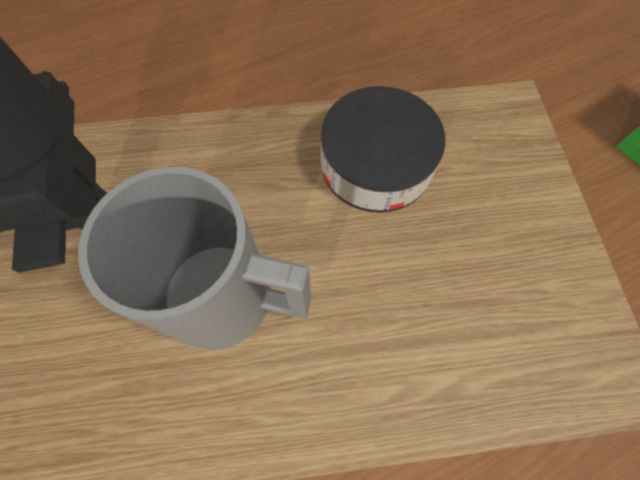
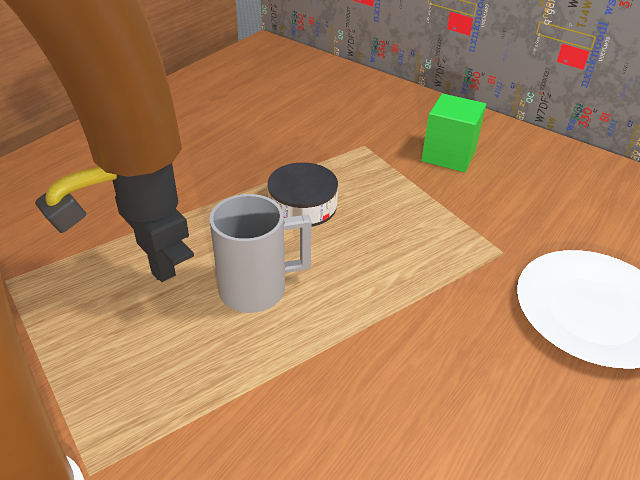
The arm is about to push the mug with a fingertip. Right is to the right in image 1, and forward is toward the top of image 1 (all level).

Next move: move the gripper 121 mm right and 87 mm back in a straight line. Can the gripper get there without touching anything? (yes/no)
no
